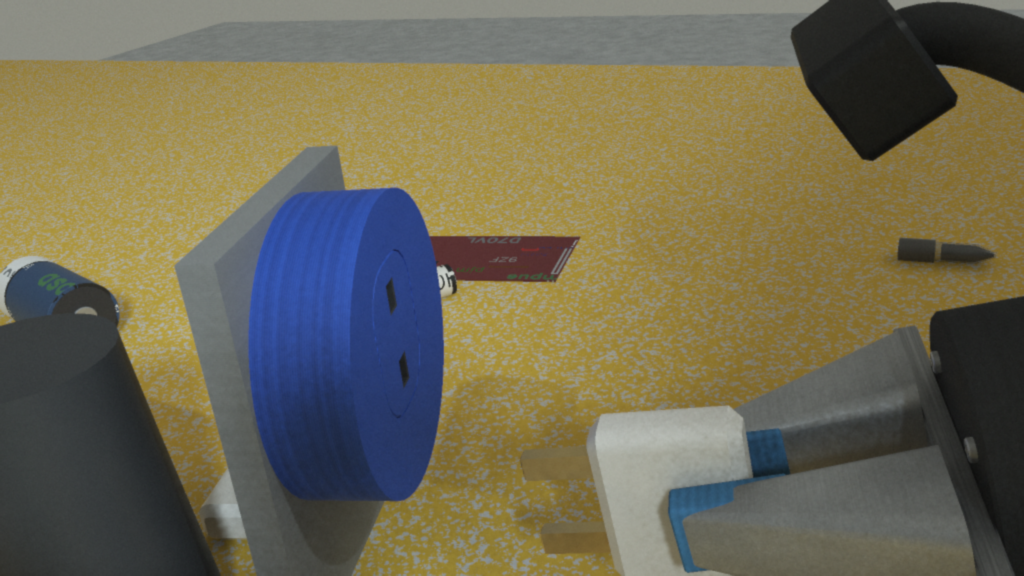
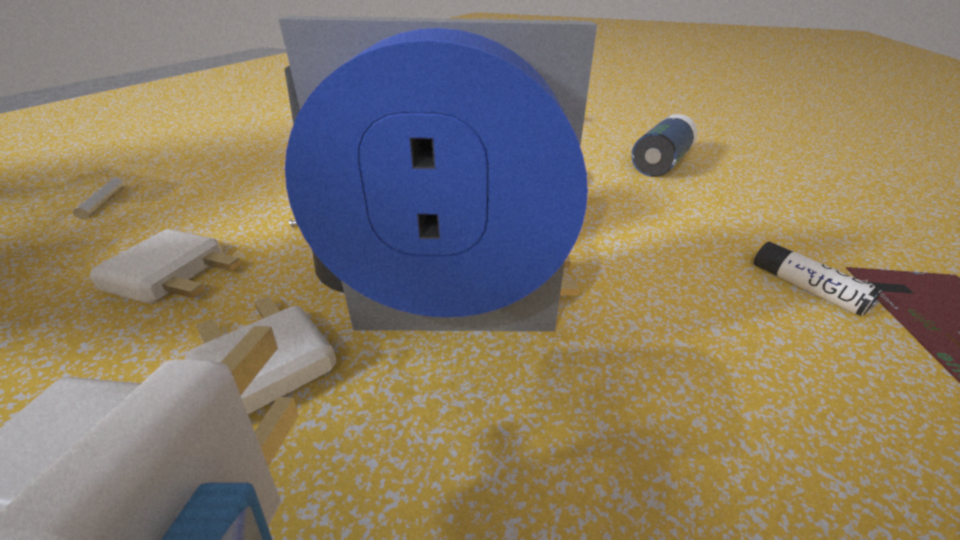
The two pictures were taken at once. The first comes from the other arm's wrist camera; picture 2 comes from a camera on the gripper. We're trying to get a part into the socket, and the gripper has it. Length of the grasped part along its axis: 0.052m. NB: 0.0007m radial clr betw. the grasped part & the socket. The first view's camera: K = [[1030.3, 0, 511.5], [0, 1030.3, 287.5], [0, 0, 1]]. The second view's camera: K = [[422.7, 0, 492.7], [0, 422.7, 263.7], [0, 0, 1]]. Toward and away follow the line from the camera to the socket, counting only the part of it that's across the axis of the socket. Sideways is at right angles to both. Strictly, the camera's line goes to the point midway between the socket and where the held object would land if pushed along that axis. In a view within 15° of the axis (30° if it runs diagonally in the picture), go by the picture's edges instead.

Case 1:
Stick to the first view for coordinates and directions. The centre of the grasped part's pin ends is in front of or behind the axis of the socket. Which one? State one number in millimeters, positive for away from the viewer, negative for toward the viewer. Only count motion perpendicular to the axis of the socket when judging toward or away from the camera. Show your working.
The first view: tip at (533, 502), socket at (397, 333)
The second view: tip at (279, 372), socket at (425, 192)
Let g be the gap along the axis, d the offset away from the first view's camera, and s the offset downward in the first view
s ≈ 42.8 mm
In the first view it looks 31.9 mm out along the axis: 0.95 g + 0.3 d - 0.02 s = 31.9
In the second view it looks -21.8 mm across the axis (right is positive): 0.97 d - 0.23 s = -21.8
Solving: g = 38.4 mm, d = -12.3 mm
=> -12.3
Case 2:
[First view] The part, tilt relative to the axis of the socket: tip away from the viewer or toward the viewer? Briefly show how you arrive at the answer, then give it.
If it were straight, the part would be seen about 80° from end-on
It's seen about 73° from end-on
Its rear end leans 80 - 73 = 7° toward the viewer, so its tip points away from the viewer
=> Away
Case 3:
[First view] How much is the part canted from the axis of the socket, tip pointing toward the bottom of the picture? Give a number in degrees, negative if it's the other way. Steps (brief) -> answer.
Tip at (533, 502)
30 mm back along its center line: (656, 497)
If it were straight, that would be at (658, 504)
The difference has a component of 7.6 px toward the top of the picture
At about 4.33 px/mm, that's 7.6 / 4.33 = 1.8 mm
Its rear end leans asin(1.8 / 30) = 3° that way, so its tip points toward the bottom of the picture
=> 3
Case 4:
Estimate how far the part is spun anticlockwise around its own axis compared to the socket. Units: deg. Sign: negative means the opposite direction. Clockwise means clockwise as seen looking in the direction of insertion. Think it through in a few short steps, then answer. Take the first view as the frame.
Across its tip, its midline runs from (520, 454) to (545, 548)
Matched to the socket, that would run from (520, 453) to (545, 549)
So it's rolled about 1° anticlockwise
=> 1
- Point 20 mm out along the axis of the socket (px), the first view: (471, 331)
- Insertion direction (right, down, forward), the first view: [-0.98, 0.03, 0.19]
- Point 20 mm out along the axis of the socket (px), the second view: (415, 228)
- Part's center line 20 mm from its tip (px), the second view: (228, 441)
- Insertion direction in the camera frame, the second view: [-0.01, -0.57, 0.82]
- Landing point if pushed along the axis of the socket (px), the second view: (328, 277)
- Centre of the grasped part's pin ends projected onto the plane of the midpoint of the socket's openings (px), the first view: (381, 501)
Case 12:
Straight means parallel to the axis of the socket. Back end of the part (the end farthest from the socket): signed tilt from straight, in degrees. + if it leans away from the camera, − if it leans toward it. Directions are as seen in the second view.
-4°
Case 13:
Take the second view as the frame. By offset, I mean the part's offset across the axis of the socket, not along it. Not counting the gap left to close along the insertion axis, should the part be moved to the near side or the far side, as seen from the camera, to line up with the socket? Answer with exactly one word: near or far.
near
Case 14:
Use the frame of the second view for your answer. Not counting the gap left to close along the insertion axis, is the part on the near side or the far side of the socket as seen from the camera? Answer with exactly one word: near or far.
far
